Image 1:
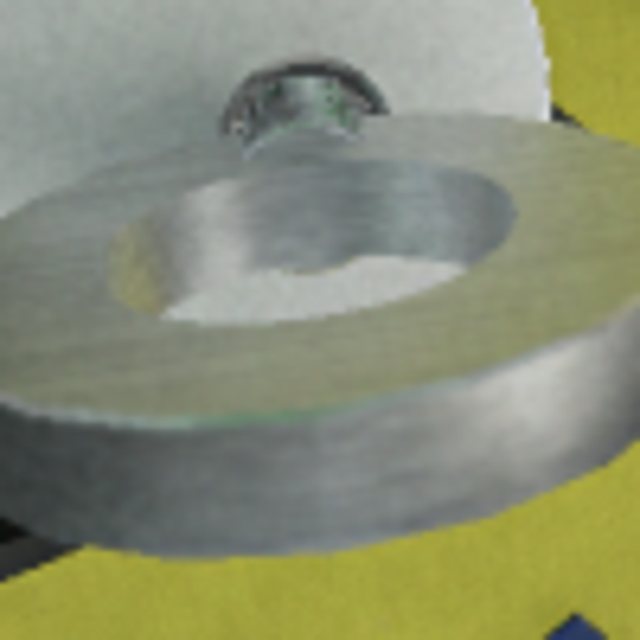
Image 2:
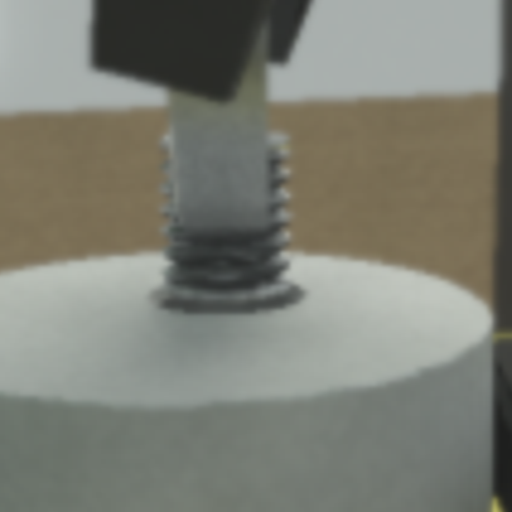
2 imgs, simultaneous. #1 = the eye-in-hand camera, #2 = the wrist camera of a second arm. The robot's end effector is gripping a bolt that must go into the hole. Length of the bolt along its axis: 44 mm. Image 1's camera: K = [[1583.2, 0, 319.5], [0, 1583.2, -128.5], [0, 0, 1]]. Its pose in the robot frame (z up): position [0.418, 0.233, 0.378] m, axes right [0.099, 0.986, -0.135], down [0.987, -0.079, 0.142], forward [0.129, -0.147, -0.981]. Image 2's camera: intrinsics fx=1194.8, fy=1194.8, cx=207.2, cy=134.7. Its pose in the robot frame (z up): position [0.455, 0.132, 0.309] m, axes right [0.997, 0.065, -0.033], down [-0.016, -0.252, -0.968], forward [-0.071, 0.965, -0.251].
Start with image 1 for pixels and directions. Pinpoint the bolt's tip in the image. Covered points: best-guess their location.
[306, 143]
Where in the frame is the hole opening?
[307, 140]
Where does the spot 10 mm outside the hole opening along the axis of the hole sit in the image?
[308, 188]
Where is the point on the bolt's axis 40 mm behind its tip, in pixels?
[320, 428]
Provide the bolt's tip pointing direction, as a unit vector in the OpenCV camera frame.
[-0.02, -0.13, 0.99]
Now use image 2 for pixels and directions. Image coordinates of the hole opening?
[226, 294]
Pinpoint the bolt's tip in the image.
[226, 287]
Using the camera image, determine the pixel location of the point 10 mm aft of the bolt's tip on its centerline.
[224, 155]
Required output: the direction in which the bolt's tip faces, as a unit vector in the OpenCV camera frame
[0.02, 1.00, 0.10]
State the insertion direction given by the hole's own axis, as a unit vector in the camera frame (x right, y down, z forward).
[0.03, 0.99, 0.10]
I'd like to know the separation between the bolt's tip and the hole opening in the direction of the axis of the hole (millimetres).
0.5 mm
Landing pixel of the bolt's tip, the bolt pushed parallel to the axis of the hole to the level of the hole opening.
[226, 294]
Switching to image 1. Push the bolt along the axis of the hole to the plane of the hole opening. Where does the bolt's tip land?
[306, 140]
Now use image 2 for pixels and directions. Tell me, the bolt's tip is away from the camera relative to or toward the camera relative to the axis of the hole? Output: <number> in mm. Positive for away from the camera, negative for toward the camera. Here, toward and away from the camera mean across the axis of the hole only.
0.0
